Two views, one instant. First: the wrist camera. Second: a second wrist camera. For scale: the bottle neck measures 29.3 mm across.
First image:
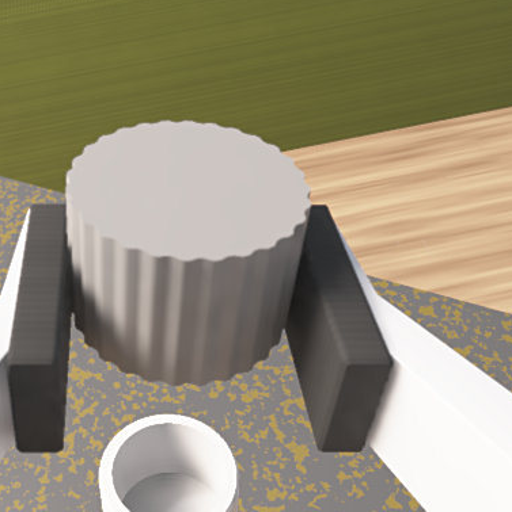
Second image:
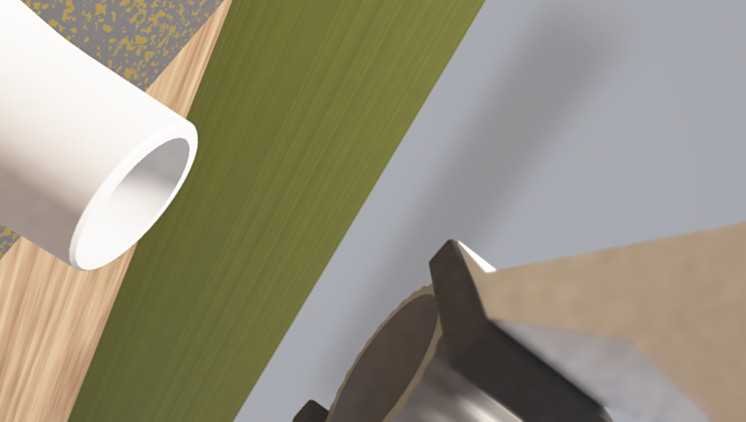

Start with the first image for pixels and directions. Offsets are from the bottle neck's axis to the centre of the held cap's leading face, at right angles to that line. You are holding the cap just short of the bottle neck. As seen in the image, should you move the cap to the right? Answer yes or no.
No
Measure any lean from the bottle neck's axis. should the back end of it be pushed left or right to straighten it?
left
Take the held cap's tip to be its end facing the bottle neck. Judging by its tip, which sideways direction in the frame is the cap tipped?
Left
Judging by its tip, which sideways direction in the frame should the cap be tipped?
Right
